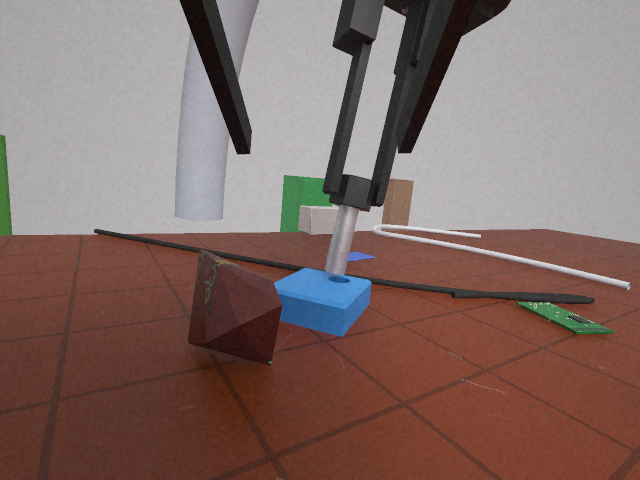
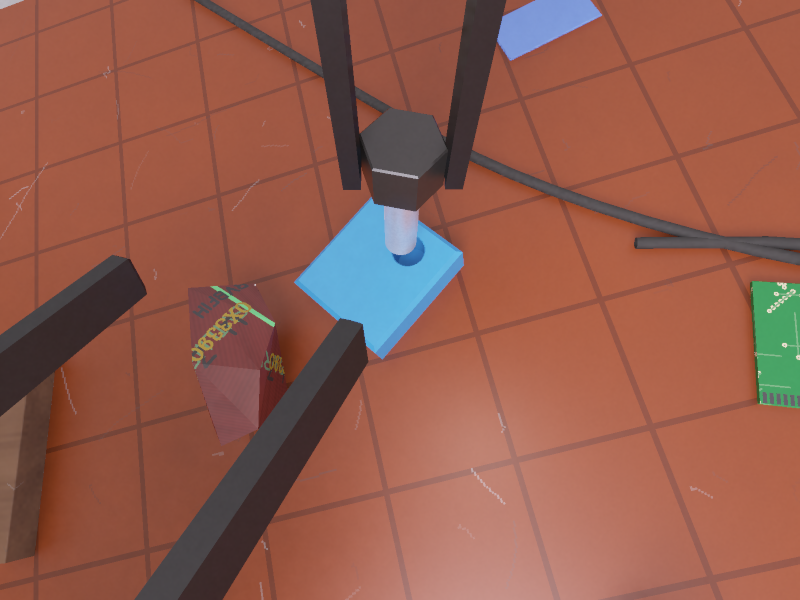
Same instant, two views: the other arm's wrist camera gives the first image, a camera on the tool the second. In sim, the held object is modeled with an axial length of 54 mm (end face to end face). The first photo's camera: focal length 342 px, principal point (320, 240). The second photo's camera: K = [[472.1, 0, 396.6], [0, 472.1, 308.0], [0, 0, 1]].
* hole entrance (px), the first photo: (339, 279)
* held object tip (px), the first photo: (334, 272)
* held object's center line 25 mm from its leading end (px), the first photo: (344, 229)
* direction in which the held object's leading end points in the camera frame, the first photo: [-0.22, 0.97, 0.04]
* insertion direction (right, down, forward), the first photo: [-0.09, 0.98, 0.18]
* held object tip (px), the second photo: (400, 240)
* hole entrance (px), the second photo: (408, 250)
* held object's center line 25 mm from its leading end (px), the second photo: (401, 203)
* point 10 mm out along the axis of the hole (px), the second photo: (404, 239)
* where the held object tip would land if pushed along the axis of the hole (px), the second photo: (402, 244)
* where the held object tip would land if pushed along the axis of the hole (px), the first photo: (333, 278)
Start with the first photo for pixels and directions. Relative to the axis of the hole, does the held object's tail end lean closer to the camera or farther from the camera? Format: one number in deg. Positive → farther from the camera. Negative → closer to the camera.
+8
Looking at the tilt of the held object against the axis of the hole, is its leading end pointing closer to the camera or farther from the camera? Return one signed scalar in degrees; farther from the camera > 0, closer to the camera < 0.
-8
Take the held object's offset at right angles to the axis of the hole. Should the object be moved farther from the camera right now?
No
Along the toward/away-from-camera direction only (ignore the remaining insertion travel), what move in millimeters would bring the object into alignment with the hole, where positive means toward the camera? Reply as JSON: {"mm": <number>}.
{"mm": 1.3}
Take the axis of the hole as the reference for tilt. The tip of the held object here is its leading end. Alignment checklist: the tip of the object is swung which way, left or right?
left
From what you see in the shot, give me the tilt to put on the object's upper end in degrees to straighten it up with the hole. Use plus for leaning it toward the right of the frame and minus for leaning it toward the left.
-7°
